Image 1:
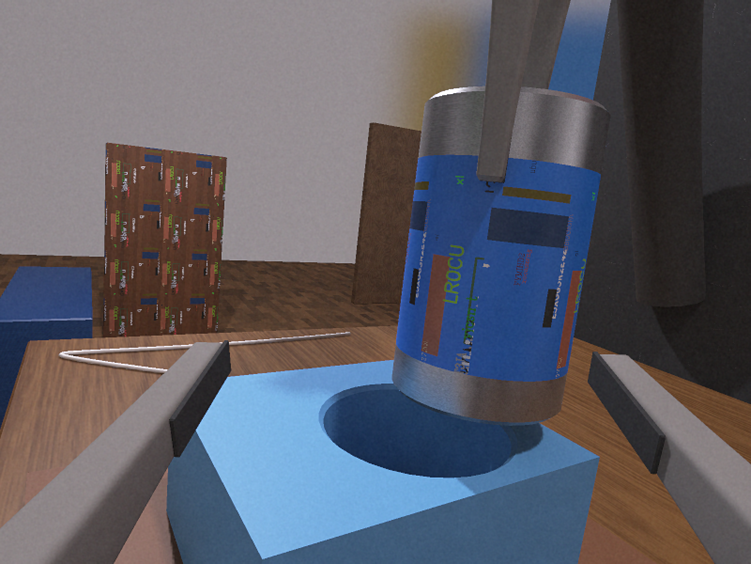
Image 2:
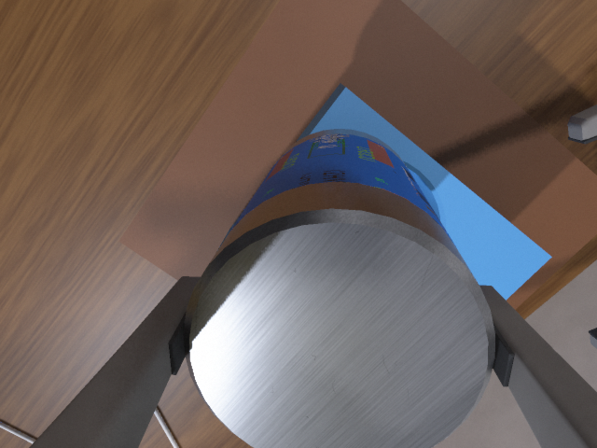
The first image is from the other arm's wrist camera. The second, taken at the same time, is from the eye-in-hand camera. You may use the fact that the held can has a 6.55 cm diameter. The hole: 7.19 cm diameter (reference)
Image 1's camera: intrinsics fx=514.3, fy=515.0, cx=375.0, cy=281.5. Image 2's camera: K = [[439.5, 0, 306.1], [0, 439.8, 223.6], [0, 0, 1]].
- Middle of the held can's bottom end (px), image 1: (473, 392)
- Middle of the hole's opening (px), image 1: (416, 422)
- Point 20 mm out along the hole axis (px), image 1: (423, 373)
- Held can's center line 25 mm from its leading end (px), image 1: (482, 330)
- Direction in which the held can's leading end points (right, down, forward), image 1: [-0.11, 0.98, 0.14]
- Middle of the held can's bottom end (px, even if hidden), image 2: (338, 203)
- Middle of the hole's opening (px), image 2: (365, 232)
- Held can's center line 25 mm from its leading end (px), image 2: (338, 223)
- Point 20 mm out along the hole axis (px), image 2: (369, 248)
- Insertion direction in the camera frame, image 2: [0.03, -0.33, 0.94]
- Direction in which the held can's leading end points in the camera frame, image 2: [0.08, -0.35, 0.94]
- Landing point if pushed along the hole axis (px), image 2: (337, 196)
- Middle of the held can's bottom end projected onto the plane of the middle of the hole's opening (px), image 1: (469, 420)

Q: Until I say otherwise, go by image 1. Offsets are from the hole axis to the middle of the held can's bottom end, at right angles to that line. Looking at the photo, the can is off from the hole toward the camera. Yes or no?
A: No

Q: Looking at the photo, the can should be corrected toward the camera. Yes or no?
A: Yes

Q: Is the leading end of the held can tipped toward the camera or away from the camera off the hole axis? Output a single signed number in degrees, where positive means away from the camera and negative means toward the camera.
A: -3

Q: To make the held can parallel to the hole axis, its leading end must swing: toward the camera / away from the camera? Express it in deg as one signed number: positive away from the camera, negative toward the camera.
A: 3
